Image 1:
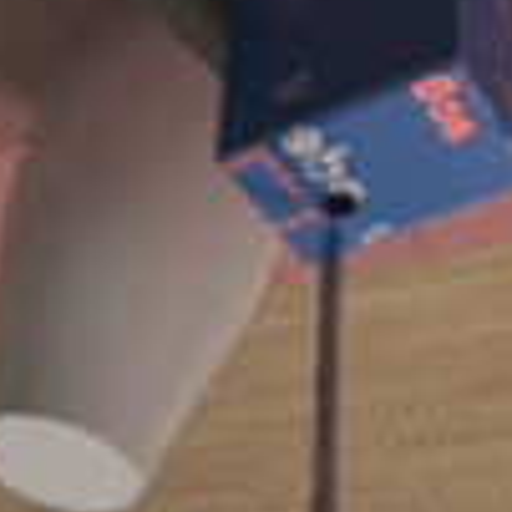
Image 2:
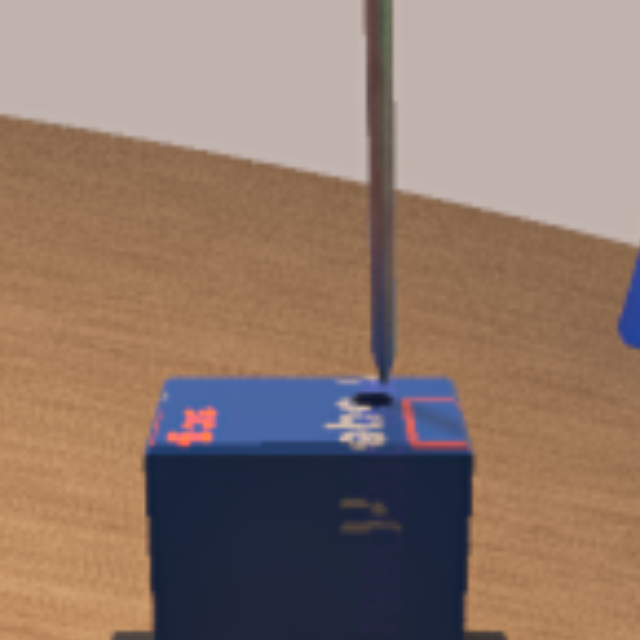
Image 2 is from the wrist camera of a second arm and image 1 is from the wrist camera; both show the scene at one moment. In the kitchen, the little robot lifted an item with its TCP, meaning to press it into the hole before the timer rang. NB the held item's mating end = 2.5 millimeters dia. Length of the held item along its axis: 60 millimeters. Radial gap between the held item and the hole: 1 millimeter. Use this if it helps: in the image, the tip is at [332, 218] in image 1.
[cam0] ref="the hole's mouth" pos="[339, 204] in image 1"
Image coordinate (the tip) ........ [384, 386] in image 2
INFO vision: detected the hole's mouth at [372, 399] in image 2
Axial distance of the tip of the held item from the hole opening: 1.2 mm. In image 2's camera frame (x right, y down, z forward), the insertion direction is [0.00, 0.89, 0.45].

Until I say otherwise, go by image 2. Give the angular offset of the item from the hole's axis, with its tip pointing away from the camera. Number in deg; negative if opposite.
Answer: 4
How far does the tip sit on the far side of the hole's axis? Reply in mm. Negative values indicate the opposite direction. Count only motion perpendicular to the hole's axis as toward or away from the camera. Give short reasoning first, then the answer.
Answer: Image 2: tip at [384, 386], hole at [372, 399]
Image 1: tip at [332, 218], hole at [339, 204]
Let g be the gap along the axis, d the offset away from image 2's camera, and s the offset to the right in image 2
s ≈ 1.2 mm
In image 2 it looks 1.4 mm out along the axis: 0.94 g + 0.35 d = 1.4
In image 1 it looks -0.7 mm across the axis (right is positive): 0.47 d - 0.88 s = -0.7
Solving: g = 1.2 mm, d = 0.8 mm
Answer: 0.8
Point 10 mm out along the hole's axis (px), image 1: [338, 268]
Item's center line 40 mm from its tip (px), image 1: [323, 489]
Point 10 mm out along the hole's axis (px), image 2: [374, 305]
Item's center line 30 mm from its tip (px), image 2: [380, 94]
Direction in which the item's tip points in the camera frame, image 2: [0.03, 0.86, 0.51]
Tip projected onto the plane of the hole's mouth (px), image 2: [384, 397]
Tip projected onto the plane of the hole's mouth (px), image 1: [333, 211]
